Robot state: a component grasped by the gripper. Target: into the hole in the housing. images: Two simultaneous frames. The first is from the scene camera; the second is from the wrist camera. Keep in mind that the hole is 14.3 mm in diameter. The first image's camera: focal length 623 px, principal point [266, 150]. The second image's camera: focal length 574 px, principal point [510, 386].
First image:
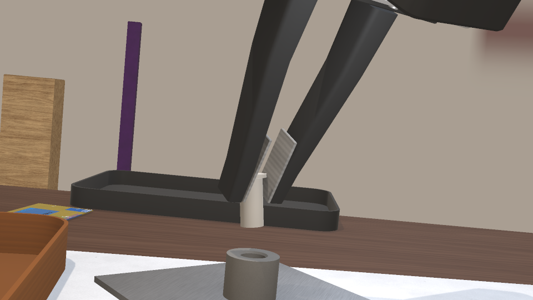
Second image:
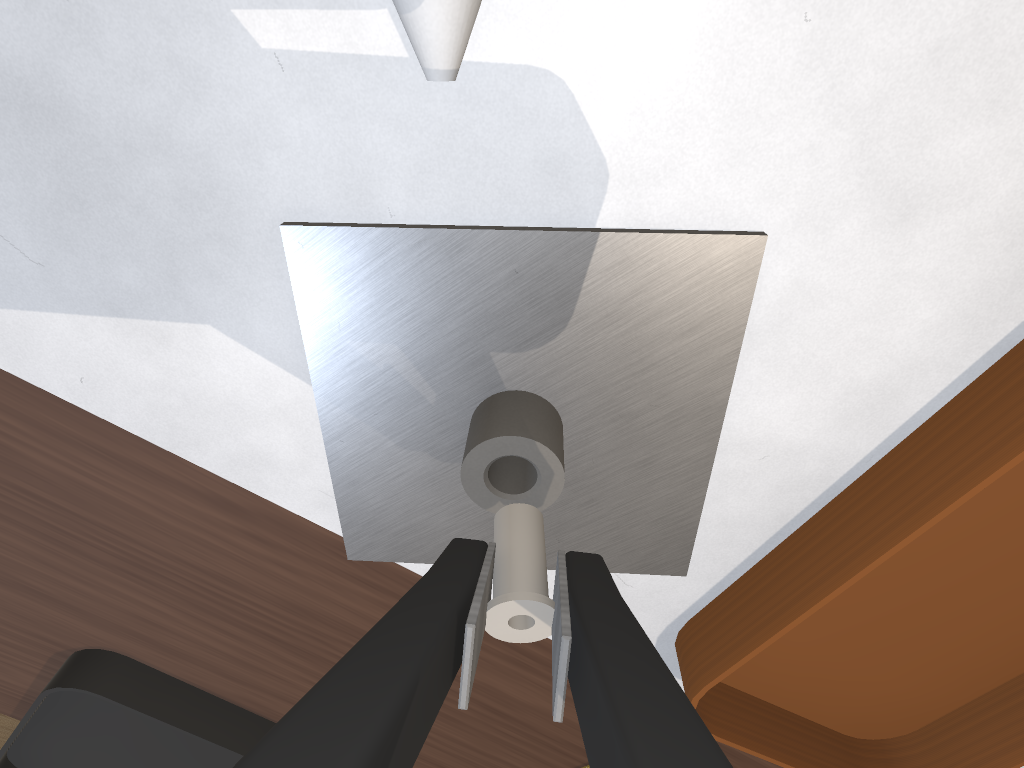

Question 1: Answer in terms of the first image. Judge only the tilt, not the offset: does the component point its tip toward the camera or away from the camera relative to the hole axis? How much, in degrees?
toward, 2°
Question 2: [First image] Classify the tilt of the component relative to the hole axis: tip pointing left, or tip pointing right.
right
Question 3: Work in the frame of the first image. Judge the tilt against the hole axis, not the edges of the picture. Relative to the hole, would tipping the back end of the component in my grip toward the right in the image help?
Yes
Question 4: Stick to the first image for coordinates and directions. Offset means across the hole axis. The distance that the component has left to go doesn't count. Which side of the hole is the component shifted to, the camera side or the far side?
The camera side, 1.5 mm.
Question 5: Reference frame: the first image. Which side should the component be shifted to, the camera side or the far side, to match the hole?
The far side, 1.5 mm.
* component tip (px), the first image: [252, 225]
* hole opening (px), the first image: [253, 254]
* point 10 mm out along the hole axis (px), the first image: [254, 237]
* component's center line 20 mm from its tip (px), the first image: [251, 190]
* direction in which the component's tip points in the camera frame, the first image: [0.02, 1.00, 0.04]
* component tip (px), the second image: [518, 519]
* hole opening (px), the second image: [512, 478]
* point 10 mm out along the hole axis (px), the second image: [510, 502]
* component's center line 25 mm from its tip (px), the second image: [521, 606]
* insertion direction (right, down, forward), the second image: [0.06, -0.52, 0.85]
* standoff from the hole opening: 16.4 mm
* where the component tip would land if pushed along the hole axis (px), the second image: [521, 478]
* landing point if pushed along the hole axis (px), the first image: [249, 254]
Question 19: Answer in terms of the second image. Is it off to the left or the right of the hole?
right
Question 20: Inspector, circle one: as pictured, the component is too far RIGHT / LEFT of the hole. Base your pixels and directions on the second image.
Right
